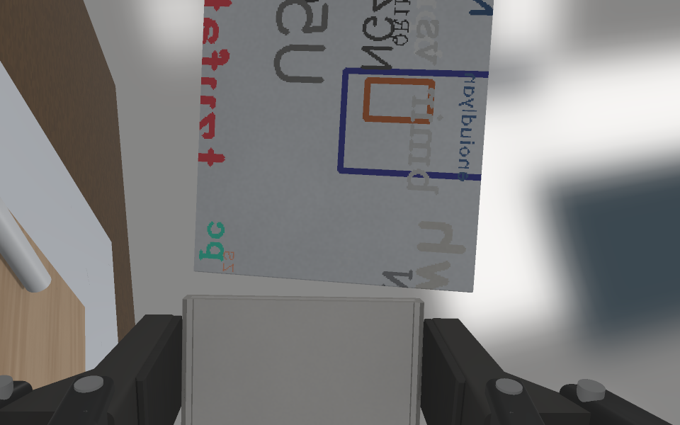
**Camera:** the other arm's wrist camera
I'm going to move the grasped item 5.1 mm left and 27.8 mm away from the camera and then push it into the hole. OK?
Not yet. Twist the grasped item 10° counterclockwise, as seen from its tail end. Then make that move, and guide it straight in.

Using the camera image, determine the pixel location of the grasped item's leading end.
(329, 281)

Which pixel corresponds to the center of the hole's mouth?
(305, 298)

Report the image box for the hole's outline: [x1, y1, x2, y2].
[196, 296, 411, 300]

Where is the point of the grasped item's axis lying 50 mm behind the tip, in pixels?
(343, 16)

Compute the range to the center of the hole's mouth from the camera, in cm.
12.9 cm

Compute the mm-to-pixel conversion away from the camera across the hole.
0.9

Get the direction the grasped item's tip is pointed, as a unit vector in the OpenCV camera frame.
[-0.05, 1.00, 0.06]

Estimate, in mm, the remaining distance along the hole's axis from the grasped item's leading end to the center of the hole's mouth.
9.3 mm

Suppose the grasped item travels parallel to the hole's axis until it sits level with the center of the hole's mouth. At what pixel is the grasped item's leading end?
(327, 329)
